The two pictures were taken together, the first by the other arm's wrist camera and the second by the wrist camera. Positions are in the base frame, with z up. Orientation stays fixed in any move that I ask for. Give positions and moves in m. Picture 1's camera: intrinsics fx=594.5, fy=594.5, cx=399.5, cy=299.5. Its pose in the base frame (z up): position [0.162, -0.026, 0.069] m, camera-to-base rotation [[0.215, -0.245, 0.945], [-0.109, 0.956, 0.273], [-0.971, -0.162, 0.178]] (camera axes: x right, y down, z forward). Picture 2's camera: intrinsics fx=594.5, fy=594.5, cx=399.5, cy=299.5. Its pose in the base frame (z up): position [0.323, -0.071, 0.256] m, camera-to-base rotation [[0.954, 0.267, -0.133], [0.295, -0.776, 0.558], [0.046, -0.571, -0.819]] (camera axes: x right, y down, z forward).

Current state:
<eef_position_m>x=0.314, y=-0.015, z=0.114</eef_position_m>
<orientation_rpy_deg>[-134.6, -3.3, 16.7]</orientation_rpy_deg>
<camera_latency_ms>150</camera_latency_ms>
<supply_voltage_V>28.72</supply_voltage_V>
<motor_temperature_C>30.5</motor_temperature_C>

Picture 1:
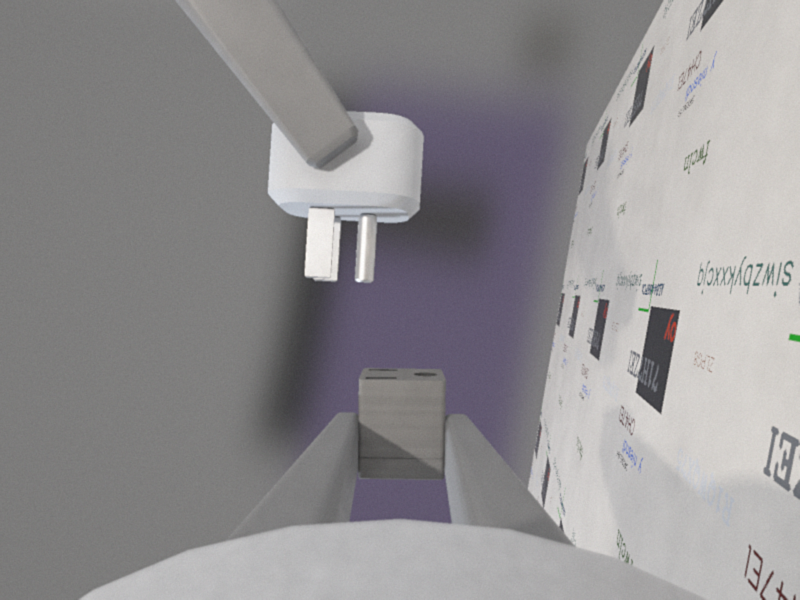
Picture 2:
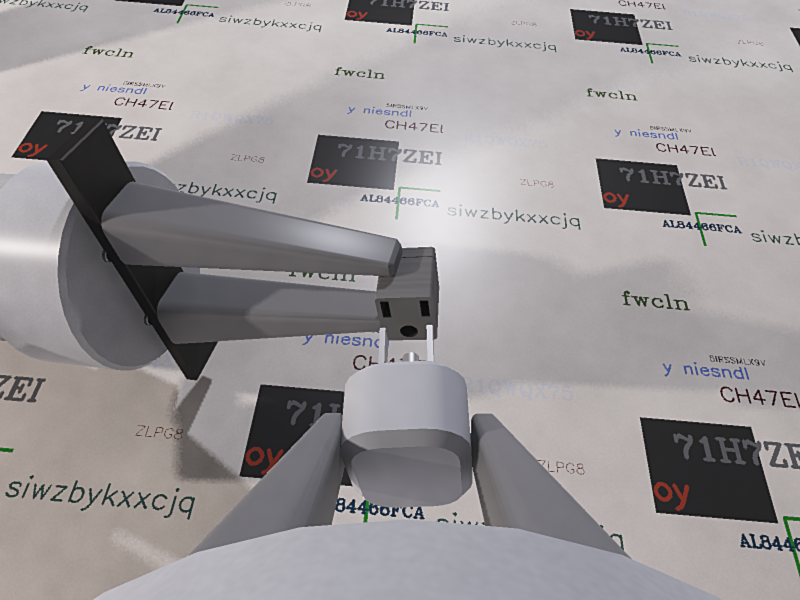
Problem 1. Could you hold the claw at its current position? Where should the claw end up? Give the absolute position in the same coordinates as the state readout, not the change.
x=0.314, y=-0.015, z=0.114

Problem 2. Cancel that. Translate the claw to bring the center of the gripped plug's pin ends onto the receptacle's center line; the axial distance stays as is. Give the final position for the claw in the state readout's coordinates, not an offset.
x=0.314, y=-0.018, z=0.098
